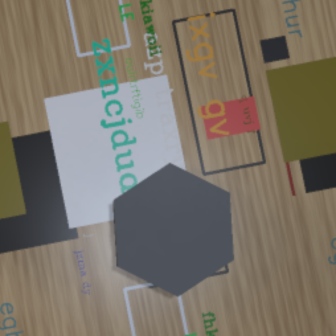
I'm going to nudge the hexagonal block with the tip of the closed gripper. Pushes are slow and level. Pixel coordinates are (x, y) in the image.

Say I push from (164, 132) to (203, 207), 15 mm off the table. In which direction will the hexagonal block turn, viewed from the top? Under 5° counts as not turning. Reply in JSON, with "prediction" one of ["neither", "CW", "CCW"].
{"prediction": "CW"}
